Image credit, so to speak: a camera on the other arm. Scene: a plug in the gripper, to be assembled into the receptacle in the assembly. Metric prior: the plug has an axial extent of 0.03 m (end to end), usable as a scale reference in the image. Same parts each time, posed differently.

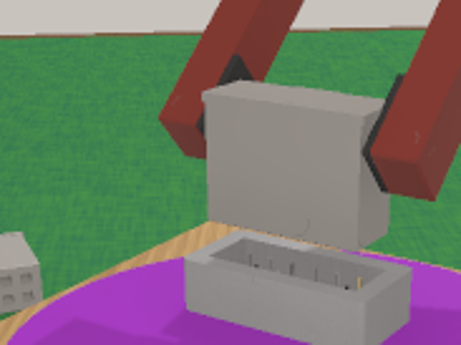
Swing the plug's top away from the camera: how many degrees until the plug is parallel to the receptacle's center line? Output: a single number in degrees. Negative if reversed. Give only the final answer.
0

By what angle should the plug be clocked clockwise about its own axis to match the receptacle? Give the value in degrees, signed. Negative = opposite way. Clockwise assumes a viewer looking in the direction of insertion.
0

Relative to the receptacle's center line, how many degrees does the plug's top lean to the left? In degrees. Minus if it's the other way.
0

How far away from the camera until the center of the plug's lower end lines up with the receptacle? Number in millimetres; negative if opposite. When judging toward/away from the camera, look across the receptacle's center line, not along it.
0

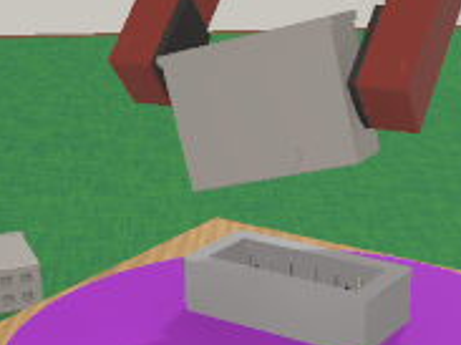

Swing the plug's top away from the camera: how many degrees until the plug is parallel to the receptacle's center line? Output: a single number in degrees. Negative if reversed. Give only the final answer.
-9

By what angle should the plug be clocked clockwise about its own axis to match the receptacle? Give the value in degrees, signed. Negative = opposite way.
11

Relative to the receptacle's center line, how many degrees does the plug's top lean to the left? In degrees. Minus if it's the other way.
13

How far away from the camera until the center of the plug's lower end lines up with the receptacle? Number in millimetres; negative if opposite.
5

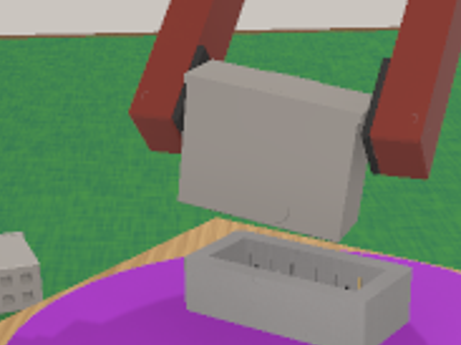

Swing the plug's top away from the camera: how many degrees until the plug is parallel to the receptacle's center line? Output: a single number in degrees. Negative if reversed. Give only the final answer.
4

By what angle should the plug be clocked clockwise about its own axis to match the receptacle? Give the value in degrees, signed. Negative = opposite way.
12

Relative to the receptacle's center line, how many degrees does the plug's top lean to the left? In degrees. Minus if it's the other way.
-7

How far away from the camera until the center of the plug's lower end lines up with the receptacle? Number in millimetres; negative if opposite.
-4

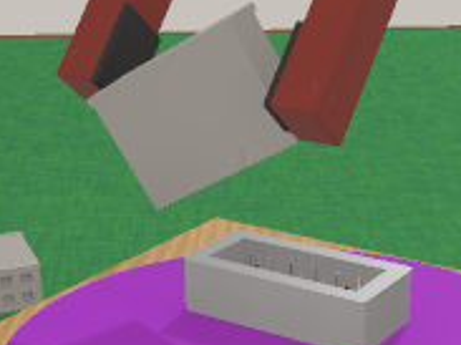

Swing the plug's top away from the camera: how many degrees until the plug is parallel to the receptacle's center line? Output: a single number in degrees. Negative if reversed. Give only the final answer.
-5

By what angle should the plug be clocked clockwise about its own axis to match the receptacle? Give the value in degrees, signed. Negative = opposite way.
15

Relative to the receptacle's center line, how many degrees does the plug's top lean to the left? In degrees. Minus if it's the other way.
29

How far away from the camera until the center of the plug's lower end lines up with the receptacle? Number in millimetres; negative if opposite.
-9

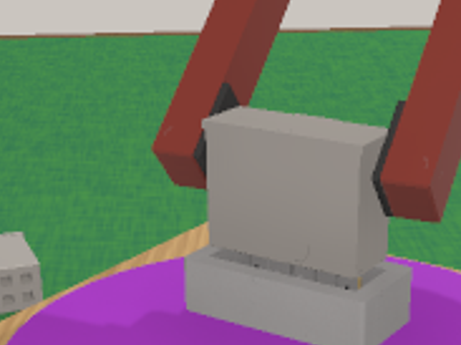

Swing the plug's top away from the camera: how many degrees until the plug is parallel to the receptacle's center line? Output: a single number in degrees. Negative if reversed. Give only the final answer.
0

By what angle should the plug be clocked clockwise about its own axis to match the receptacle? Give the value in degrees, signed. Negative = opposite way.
0

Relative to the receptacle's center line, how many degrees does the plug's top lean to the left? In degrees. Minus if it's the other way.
0

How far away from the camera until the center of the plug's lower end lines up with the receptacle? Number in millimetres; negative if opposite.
0

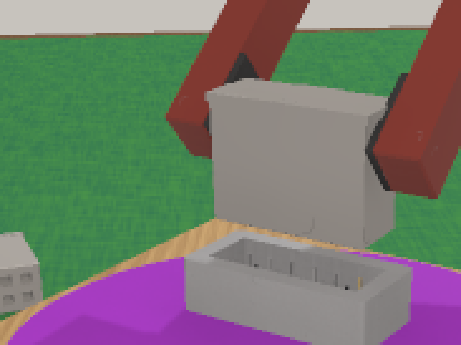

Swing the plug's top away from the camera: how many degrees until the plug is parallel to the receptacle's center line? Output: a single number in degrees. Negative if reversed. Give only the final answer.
2

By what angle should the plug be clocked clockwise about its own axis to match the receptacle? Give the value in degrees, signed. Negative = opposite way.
0

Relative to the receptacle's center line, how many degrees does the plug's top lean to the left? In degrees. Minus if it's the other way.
1

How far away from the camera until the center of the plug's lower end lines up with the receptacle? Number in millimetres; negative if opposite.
-2

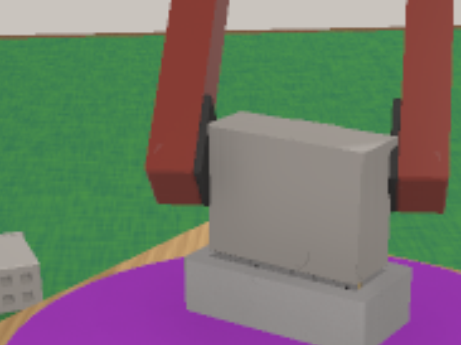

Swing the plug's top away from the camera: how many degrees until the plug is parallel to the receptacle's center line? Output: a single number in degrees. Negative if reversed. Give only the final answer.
0

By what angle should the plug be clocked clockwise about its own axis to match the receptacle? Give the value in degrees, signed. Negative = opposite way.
0

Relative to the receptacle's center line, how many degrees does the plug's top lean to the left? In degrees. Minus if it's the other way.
0

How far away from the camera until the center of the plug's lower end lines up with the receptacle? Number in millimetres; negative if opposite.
0

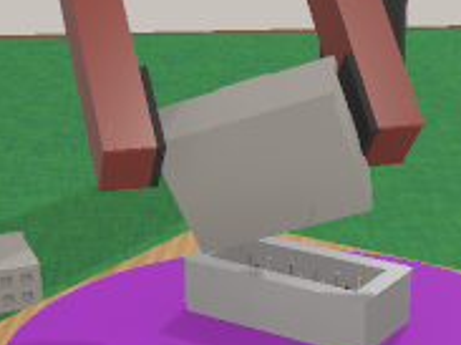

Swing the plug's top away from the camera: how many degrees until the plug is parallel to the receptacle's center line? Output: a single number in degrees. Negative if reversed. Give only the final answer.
16

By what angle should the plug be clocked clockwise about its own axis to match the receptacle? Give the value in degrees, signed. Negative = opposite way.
27

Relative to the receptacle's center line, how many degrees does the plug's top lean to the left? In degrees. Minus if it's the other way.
19

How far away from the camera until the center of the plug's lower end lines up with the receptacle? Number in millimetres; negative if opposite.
3
